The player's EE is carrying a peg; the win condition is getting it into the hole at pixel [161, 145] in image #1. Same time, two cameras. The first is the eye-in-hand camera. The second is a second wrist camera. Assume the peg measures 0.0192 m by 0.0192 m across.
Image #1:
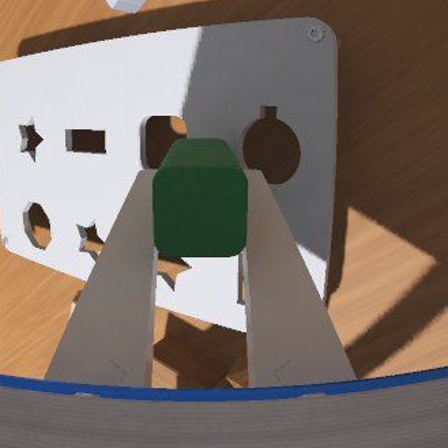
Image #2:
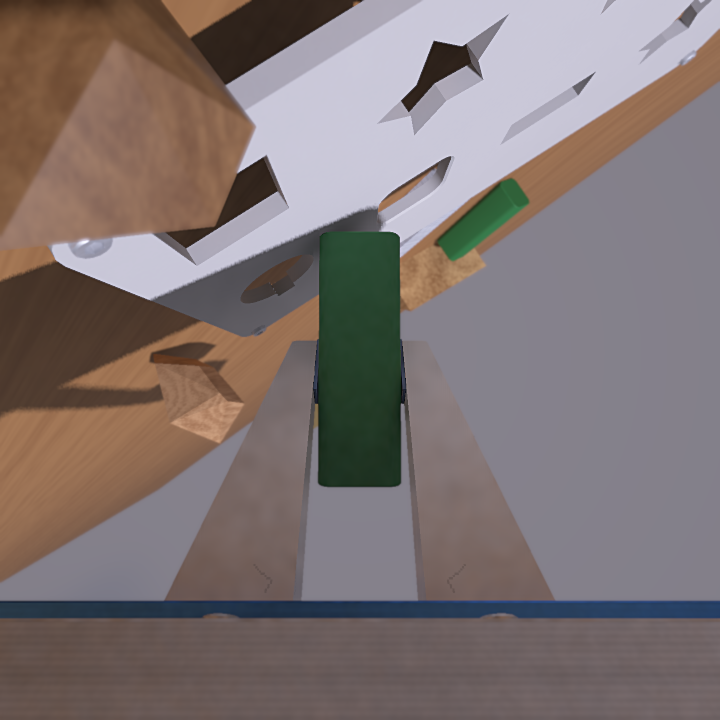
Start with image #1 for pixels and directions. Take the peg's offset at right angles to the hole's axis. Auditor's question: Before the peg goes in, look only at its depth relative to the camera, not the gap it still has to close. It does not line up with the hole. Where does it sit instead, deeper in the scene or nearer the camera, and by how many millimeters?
Nearer the camera, 18.6 mm

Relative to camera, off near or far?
Near

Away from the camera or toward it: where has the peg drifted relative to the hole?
Toward it

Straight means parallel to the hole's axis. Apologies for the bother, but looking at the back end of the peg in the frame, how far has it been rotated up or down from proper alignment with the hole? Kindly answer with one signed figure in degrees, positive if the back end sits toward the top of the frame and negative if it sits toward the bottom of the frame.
-7°

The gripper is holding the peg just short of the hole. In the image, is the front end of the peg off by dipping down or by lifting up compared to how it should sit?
up

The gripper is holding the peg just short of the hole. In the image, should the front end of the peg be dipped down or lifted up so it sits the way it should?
down

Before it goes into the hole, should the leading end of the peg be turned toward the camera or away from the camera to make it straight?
toward

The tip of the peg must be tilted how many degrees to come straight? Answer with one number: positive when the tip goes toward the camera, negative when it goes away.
+32°

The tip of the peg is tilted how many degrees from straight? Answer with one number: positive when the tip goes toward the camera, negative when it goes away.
-32°

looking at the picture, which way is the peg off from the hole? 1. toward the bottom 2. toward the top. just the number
1

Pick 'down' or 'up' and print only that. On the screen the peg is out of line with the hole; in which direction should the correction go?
up

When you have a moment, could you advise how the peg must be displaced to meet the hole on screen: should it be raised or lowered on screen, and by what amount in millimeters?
Raised, 10.0 mm
